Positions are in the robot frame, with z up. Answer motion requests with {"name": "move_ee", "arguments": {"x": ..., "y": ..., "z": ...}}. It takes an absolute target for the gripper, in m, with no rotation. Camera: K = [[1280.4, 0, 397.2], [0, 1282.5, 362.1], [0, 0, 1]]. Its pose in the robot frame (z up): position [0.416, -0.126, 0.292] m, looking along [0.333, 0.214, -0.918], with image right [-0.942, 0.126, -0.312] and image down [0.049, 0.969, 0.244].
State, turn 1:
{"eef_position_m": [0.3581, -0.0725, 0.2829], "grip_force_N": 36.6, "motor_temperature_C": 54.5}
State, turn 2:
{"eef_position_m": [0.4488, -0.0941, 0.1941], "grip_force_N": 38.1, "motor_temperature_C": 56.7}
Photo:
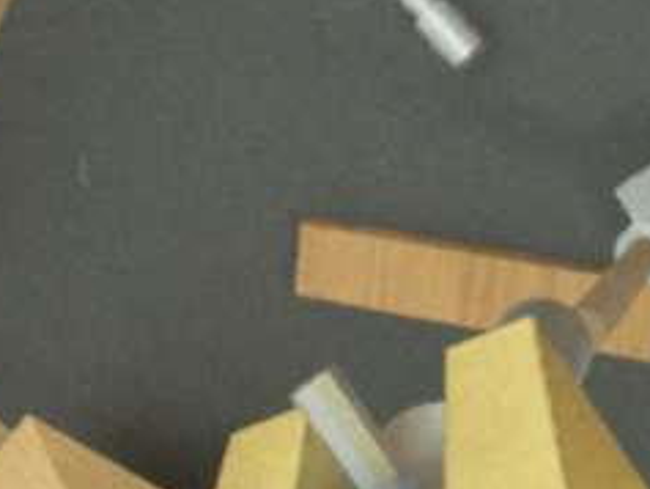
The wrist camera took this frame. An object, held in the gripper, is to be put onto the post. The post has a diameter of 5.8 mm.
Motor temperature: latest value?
56.7 C
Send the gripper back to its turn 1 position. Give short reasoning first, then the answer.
Now at [0.4488, -0.0941, 0.1941]
Move by [-0.0907, 0.0216, 0.0888]
x: 0.4488 - 0.0907 = 0.3581
y: -0.0941 + 0.0216 = -0.0725
z: 0.1941 + 0.0888 = 0.2829
=> {"name": "move_ee", "arguments": {"x": 0.3581, "y": -0.0725, "z": 0.2829}}
